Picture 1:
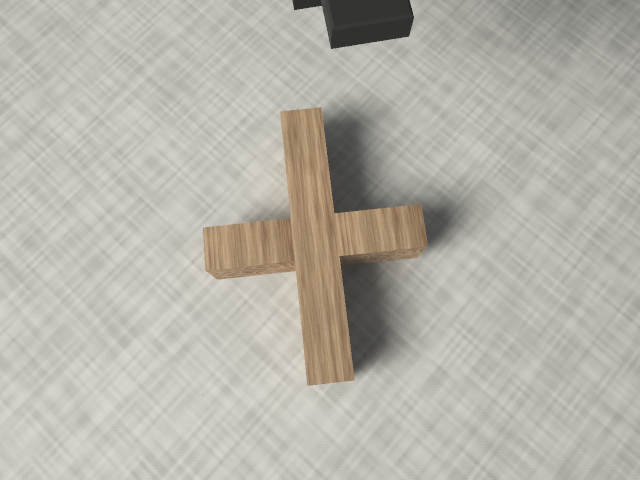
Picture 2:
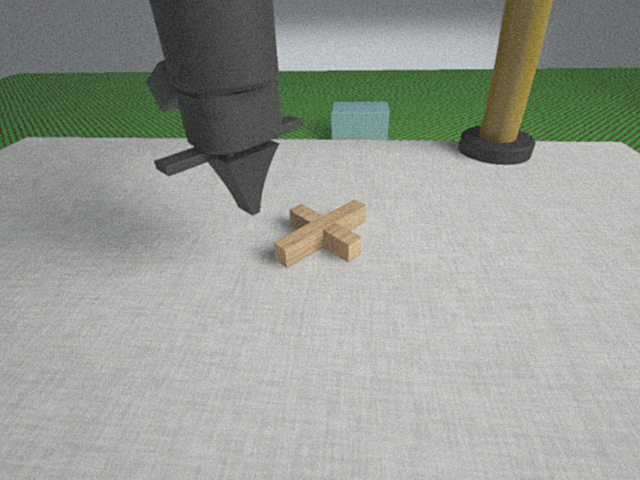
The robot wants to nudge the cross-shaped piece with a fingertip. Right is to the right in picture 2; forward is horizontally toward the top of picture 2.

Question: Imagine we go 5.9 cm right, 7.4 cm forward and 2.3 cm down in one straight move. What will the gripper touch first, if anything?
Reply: Nothing
